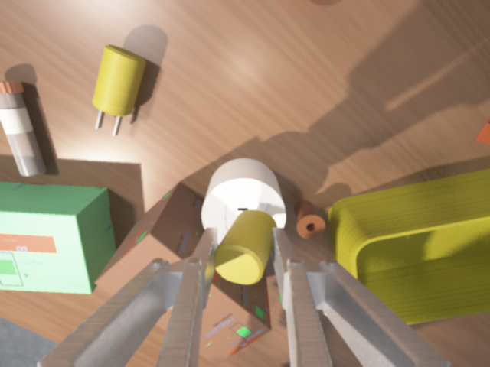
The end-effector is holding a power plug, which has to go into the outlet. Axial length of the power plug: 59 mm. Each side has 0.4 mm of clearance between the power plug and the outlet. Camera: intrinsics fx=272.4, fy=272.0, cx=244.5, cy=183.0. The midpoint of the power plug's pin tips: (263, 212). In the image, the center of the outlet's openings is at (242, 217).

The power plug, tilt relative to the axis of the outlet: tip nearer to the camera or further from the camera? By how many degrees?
0 degrees
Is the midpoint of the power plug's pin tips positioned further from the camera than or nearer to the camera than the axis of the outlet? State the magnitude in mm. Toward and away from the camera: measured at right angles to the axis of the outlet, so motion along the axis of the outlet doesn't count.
5 mm nearer
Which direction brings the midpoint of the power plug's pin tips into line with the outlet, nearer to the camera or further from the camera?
Further
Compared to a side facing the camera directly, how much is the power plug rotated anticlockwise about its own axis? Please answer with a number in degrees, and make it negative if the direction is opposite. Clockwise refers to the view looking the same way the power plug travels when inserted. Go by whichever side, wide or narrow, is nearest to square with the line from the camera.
21
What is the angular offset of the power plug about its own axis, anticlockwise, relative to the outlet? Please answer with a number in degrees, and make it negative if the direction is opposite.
0
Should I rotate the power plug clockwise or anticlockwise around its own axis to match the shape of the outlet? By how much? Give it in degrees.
0 degrees
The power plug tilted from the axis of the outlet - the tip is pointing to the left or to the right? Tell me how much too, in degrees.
17 degrees right
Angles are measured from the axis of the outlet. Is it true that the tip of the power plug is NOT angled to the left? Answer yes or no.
yes
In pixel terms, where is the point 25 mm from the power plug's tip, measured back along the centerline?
(254, 231)
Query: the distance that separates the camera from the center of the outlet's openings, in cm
19.9 cm
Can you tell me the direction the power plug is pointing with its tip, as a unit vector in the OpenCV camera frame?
[0.30, -0.39, 0.87]
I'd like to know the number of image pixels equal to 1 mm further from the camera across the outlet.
1.2
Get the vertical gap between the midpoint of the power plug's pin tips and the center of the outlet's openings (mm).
2
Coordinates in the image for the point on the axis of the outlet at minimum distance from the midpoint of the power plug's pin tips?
(242, 218)
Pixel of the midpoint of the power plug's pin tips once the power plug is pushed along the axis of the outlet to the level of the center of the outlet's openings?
(263, 210)
